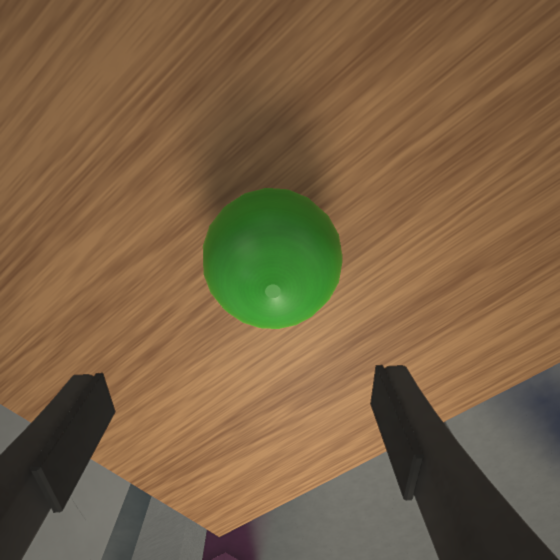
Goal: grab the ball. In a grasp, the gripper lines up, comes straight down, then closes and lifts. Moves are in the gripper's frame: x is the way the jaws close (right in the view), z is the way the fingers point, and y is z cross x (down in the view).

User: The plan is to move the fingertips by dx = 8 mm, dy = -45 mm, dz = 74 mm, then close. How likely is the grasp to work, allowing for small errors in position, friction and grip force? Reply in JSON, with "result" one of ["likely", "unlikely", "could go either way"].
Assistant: {"result": "unlikely"}

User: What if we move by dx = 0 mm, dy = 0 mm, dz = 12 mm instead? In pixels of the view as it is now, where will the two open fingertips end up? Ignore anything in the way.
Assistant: (125, 364) and (360, 357)

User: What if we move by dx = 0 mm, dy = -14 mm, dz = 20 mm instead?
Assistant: (127, 312) and (359, 306)
